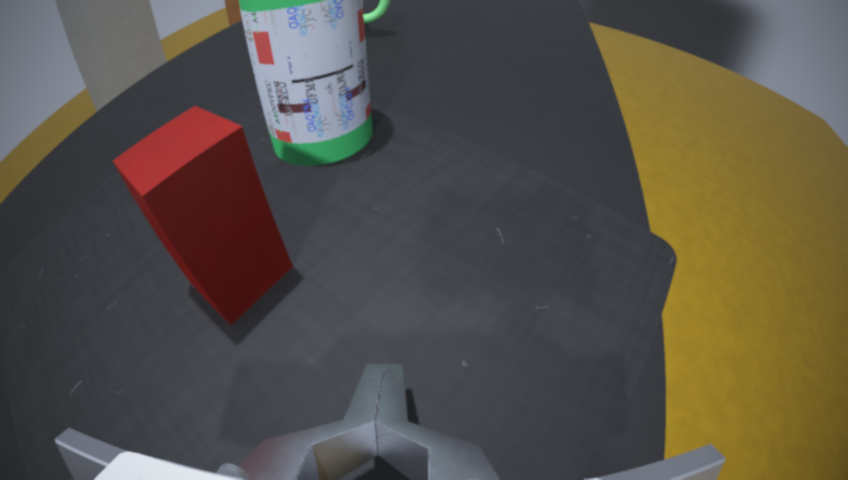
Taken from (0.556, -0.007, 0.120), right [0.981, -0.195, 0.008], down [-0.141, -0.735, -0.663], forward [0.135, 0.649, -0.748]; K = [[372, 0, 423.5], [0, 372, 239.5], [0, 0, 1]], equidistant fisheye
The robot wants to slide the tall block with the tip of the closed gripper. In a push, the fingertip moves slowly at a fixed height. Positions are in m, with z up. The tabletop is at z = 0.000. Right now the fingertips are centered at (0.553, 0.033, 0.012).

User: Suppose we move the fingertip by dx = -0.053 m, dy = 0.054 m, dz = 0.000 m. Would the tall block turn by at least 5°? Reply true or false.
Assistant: false
